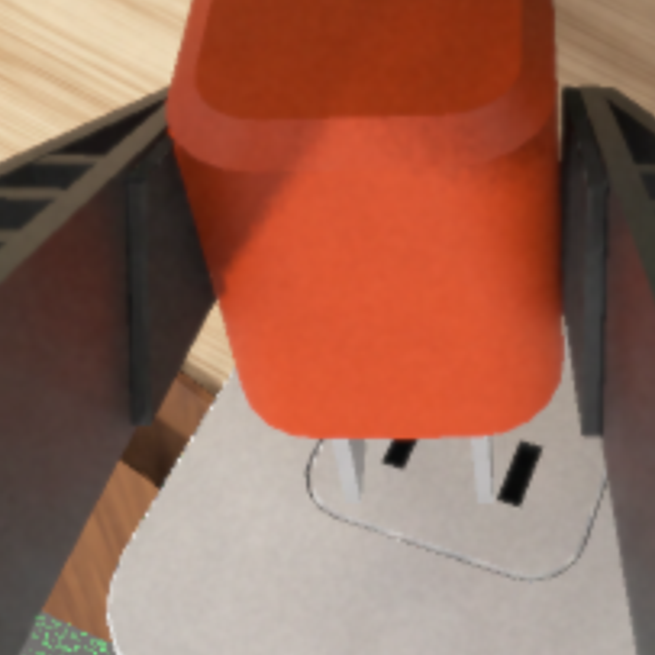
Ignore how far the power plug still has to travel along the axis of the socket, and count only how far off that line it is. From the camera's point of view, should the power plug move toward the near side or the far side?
Toward the far side.
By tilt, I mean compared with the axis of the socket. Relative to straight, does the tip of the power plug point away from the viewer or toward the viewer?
away
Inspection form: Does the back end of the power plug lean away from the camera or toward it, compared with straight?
The back end leans 2.2° toward the camera.
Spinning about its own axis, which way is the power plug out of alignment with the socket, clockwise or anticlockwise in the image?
It's out anticlockwise.
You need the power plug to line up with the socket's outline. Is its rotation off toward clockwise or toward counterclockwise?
It's off toward counterclockwise.
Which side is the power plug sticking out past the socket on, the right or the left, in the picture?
left
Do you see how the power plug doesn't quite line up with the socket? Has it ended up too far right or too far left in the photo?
It's ended up too far left.
